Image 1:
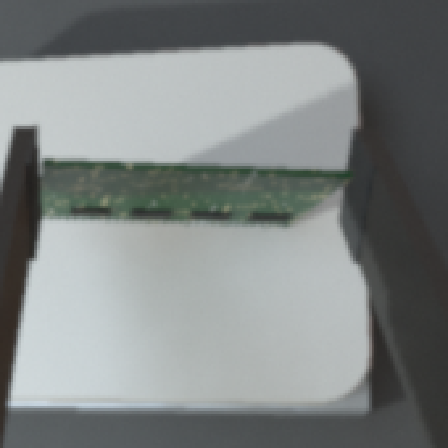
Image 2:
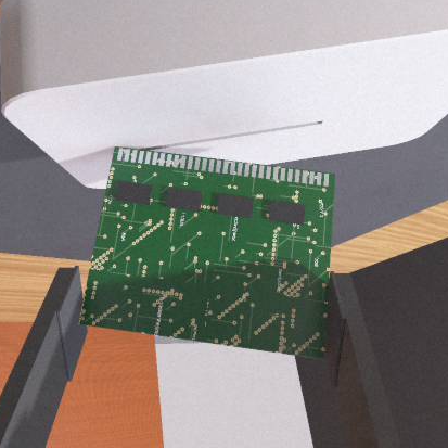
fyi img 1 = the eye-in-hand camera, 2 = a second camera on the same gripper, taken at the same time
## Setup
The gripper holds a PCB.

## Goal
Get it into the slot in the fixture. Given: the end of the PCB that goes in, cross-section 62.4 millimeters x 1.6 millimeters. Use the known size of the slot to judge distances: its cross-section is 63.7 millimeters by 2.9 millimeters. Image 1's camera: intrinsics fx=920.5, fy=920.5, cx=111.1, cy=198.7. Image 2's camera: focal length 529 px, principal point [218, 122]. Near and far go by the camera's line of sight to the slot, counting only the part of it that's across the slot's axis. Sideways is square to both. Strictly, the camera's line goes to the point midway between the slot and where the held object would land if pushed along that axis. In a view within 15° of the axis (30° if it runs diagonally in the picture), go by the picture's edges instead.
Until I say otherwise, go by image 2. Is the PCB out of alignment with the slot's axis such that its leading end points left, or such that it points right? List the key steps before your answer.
Leading end at [223, 160]
30 mm back along its center line: [209, 269]
If it were straight, that would be at [241, 269]
The difference has a component of 32.1 px left
At about 3.8 px/mm, that's 32.1 / 3.8 = 8.4 mm
Its back end leans asin(8.4 / 30) = 16° that way, so its leading end points right
So: right

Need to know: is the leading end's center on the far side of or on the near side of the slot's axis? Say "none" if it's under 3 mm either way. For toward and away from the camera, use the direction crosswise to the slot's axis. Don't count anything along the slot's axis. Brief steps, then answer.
Image 2: leading end at [223, 160], slot at [218, 138]
Image 1: leading end at [163, 220], slot at [168, 202]
Let g be the gap along the axis, d the offset away from image 2's camera, and s the offset to the right in image 2
s ≈ 0.5 mm
In image 2 it looks 6.3 mm out along the axis: 0.95 g + 0.3 d = 6.3
In image 1 it looks -3.5 mm out along the axis: 0.27 g + 0.88 d + 0.4 s = -3.5
Solving: g = 8.8 mm, d = -6.9 mm
So: near side
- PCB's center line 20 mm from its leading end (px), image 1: [176, 201]
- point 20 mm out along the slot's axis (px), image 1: [158, 181]
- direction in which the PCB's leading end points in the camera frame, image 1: [-0.10, 0.24, 0.97]
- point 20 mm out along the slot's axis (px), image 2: [228, 203]
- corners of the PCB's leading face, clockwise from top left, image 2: [118, 146], [331, 172], [330, 174], [119, 148]
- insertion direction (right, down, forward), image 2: [-0.15, -0.93, 0.33]
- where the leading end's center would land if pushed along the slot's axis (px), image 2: [218, 130]
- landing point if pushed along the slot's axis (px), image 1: [167, 228]
